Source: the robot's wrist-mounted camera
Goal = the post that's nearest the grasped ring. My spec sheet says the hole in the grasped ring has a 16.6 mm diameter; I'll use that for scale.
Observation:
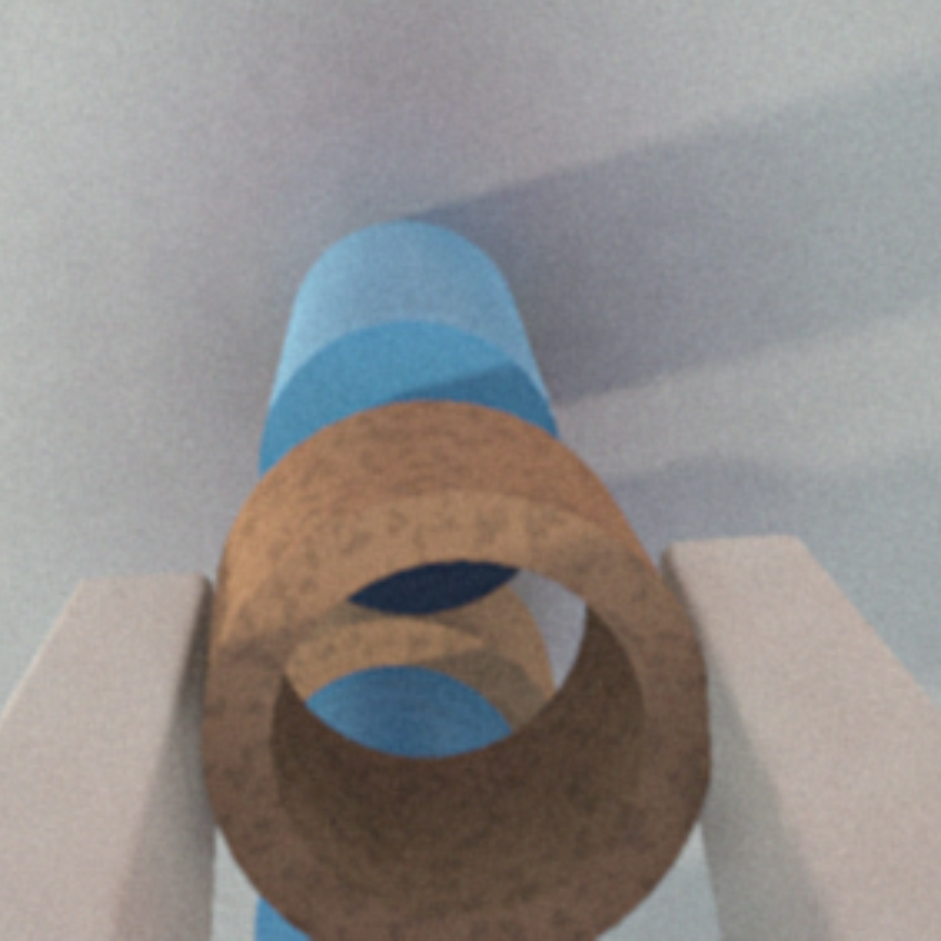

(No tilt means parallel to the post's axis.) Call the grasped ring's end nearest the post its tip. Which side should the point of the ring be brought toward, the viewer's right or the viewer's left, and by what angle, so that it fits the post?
The viewer's right, 4°
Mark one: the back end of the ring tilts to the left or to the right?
right
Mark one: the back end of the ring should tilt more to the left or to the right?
left
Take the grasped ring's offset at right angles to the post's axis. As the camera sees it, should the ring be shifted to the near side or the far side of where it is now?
the near side
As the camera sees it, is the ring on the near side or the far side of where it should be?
the far side
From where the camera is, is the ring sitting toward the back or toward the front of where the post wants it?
back
